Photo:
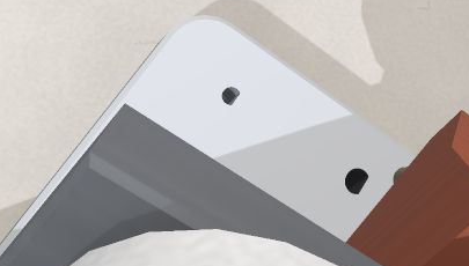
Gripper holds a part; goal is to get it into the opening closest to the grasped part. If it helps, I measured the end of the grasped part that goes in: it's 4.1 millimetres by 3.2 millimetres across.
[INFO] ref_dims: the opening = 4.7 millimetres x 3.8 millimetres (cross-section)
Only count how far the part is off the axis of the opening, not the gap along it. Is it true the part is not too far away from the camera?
Yes

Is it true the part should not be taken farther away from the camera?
No

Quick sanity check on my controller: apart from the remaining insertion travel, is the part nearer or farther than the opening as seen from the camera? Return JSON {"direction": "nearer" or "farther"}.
{"direction": "nearer"}
